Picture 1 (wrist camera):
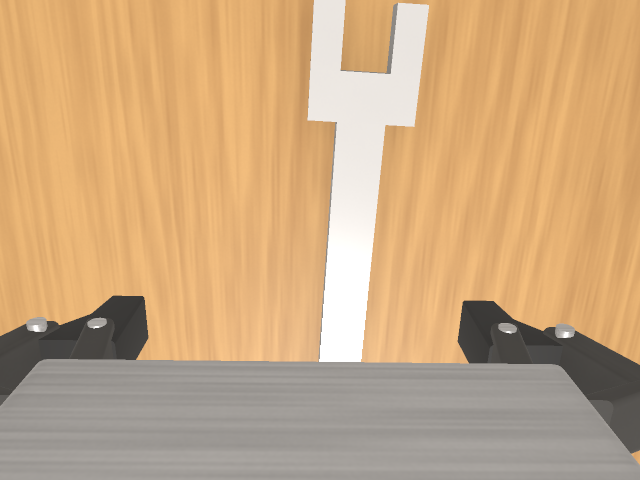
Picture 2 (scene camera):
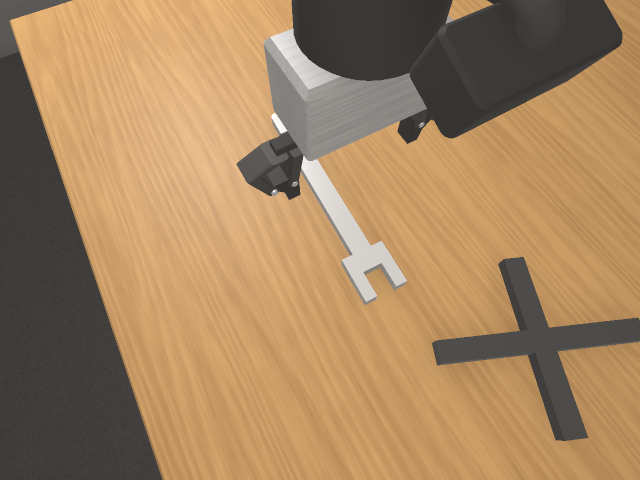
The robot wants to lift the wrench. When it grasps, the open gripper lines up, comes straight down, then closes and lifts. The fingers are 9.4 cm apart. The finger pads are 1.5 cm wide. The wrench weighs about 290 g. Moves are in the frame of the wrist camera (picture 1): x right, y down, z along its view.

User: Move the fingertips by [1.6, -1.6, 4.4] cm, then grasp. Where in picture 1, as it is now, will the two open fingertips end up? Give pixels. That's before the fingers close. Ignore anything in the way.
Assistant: [225, 258] and [470, 262]

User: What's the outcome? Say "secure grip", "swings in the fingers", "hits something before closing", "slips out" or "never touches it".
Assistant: secure grip

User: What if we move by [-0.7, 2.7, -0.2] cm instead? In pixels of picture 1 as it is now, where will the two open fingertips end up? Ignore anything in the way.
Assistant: [121, 409] and [439, 412]

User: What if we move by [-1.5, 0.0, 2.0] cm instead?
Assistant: [121, 309] and [400, 312]
